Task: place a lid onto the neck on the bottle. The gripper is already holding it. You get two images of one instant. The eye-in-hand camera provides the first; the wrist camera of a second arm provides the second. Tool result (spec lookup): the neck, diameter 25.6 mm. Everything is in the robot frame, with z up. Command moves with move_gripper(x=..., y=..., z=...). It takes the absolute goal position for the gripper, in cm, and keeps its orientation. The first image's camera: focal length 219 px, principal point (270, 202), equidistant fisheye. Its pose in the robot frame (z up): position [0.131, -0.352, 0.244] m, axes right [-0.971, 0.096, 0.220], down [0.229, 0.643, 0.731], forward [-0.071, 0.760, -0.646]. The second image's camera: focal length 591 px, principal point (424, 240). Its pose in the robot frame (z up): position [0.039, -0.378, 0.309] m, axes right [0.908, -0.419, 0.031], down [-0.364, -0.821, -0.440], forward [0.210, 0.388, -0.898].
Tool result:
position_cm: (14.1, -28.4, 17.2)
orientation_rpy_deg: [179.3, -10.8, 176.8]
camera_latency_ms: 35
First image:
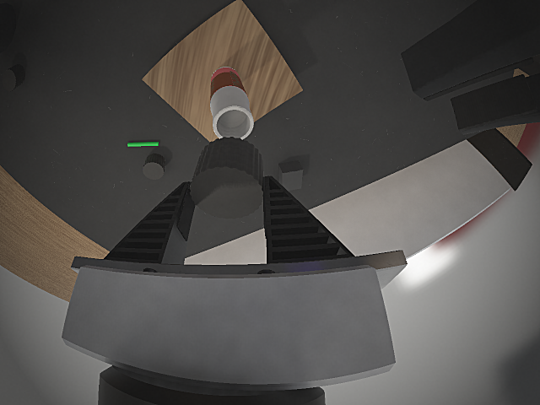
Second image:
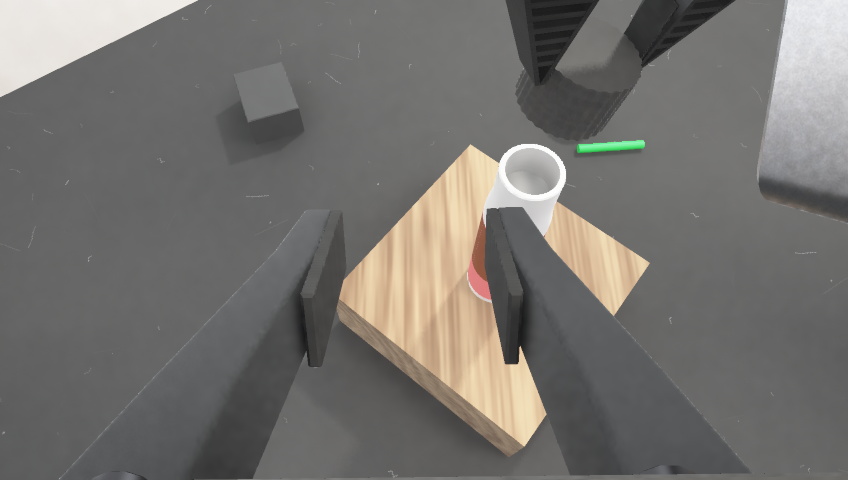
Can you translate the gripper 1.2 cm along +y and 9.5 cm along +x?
move_gripper(x=23.6, y=-27.2, z=17.2)
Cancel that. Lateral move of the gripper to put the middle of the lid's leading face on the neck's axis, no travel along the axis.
move_gripper(x=13.6, y=-28.7, z=17.2)
